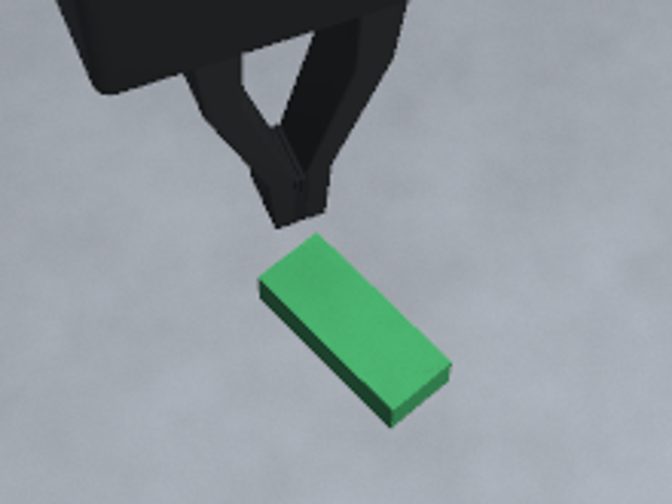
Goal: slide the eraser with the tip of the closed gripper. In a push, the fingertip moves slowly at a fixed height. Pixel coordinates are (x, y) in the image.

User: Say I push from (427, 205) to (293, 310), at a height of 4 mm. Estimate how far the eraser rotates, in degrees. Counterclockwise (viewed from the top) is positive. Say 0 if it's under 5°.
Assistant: 48
